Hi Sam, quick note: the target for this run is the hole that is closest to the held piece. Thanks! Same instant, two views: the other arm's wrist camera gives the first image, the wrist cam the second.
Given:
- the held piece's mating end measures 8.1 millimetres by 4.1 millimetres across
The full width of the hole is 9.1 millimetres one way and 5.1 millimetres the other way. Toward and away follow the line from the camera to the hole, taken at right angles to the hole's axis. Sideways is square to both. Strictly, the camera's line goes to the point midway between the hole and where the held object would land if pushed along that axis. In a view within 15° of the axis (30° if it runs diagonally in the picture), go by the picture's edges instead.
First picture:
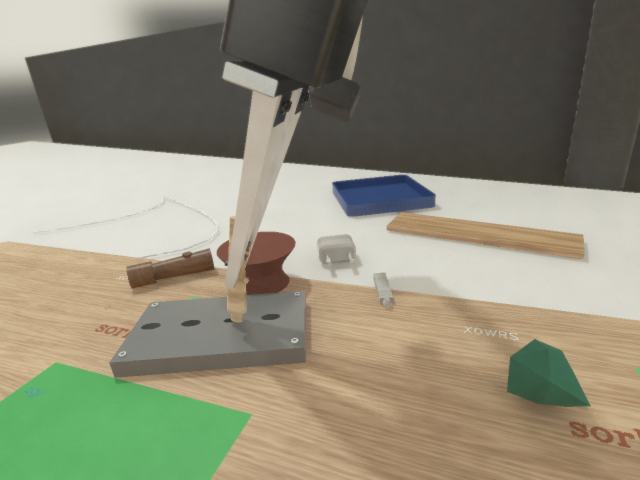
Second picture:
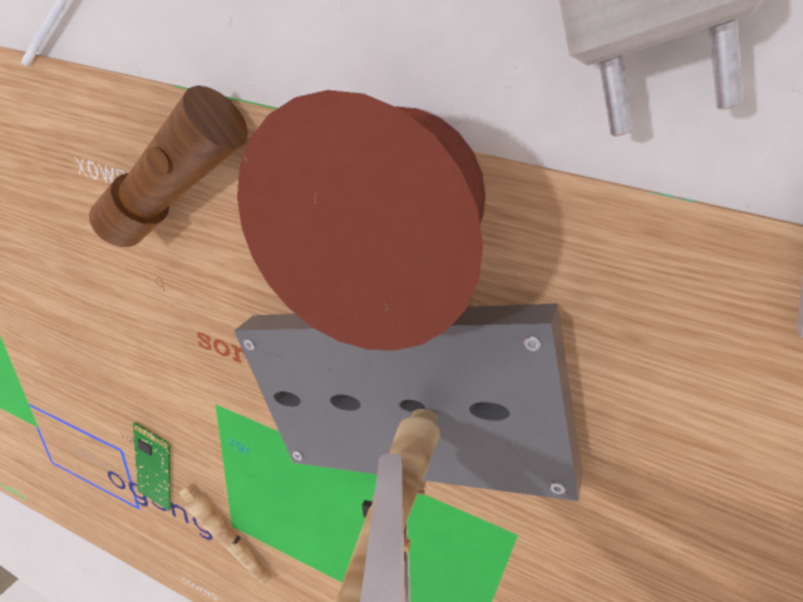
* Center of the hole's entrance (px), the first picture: [230, 320]
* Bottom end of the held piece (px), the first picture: [237, 320]
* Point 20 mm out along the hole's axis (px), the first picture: [225, 293]
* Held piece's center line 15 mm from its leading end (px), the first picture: [236, 300]
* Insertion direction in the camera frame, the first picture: [0.06, 0.92, 0.39]
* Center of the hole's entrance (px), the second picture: [411, 406]
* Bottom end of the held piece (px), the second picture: [425, 414]
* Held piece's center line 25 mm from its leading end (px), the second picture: [404, 469]
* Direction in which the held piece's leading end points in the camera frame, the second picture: [0.27, -0.43, 0.86]
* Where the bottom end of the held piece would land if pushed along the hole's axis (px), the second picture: [426, 412]
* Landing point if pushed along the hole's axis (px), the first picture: [237, 321]
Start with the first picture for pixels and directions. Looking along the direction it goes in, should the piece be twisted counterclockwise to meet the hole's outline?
Yes.
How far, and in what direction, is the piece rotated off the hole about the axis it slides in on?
11 degrees clockwise
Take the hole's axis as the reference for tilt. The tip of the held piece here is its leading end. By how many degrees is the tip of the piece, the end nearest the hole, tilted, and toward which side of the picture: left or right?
8° to the left
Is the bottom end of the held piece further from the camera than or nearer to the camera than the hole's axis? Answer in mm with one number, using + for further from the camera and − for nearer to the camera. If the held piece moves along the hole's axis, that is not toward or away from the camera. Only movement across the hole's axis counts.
-3.3
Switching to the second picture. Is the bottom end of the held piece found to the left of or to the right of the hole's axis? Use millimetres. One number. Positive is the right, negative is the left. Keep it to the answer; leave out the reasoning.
4.9
